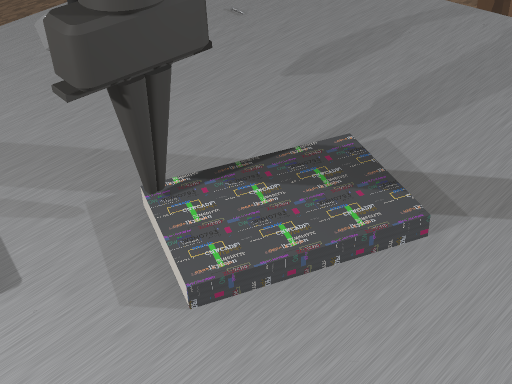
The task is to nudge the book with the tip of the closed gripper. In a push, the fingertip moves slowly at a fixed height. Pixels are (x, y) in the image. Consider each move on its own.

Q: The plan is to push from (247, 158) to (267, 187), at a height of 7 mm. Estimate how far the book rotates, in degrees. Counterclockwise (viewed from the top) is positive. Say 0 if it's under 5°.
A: 0

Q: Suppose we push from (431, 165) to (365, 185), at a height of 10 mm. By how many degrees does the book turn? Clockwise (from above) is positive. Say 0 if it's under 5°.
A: 0

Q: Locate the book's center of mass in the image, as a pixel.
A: (279, 210)

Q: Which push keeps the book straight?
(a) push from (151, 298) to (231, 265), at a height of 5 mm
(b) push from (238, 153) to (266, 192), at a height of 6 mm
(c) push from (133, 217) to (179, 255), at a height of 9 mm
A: (b)

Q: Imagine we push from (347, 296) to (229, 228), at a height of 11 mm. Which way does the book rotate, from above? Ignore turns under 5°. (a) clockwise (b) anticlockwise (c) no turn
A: a

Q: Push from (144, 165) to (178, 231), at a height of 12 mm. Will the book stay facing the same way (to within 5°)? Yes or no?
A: No

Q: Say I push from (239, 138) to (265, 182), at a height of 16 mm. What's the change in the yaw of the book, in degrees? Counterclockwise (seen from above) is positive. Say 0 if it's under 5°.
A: 0

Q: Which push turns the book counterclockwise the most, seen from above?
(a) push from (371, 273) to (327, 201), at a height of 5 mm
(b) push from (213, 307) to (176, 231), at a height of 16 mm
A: (a)
